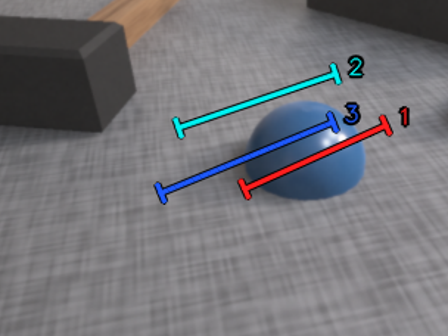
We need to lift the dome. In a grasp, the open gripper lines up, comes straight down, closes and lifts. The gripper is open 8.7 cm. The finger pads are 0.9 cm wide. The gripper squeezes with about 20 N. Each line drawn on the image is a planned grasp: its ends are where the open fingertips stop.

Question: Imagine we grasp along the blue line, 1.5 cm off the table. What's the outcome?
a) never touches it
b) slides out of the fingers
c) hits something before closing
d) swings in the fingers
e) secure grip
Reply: c
